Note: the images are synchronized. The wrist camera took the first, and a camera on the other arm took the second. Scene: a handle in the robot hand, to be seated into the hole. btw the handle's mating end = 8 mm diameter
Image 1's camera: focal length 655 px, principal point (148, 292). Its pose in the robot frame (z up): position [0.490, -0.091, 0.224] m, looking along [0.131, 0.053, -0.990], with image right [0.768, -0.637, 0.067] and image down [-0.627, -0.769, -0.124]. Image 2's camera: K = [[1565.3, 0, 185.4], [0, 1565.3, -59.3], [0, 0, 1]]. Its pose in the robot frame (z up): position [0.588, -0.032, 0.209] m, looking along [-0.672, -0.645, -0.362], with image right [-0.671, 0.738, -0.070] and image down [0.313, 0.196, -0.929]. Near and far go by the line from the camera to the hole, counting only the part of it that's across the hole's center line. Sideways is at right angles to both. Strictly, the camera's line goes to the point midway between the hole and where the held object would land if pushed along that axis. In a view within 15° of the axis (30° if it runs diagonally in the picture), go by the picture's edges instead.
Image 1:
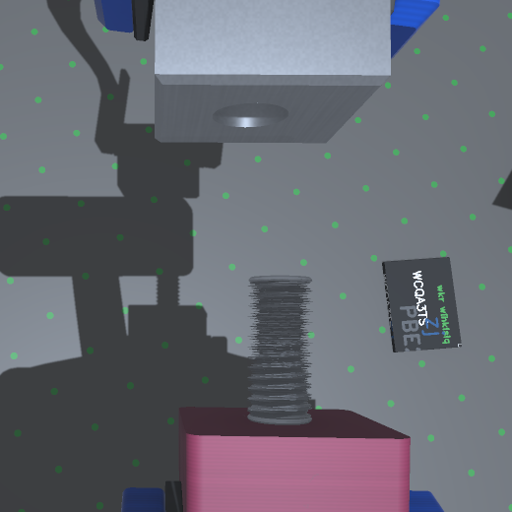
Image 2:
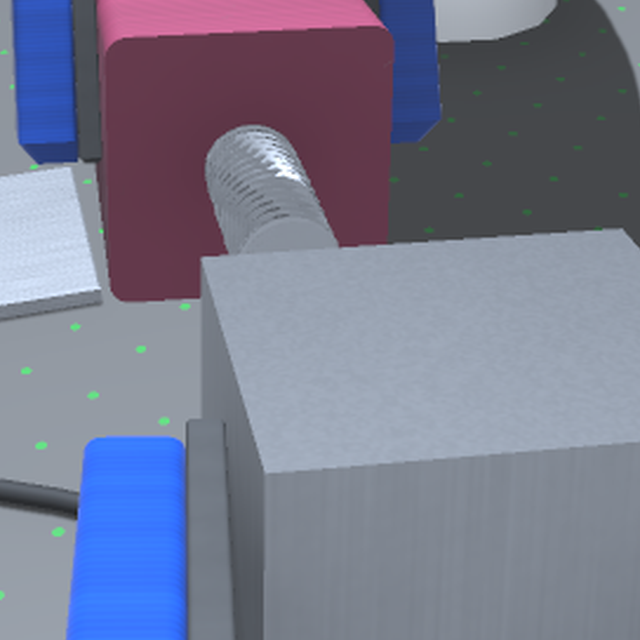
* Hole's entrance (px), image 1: (250, 115)

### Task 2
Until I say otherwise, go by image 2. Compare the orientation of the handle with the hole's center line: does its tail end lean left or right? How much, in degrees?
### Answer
0°

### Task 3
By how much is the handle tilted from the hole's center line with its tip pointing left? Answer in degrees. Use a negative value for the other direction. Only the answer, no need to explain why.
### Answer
0
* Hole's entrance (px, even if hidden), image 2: (416, 403)
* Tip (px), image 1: (280, 277)
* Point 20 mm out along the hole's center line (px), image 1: (250, 277)

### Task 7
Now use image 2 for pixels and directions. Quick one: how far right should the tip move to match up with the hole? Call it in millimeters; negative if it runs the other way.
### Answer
4.0
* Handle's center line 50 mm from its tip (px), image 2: (198, 35)
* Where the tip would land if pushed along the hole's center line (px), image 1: (279, 118)
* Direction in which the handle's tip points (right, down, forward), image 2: [0.12, 0.28, -0.95]
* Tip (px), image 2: (289, 267)
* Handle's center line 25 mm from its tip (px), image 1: (278, 482)
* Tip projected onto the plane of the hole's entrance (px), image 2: (353, 423)
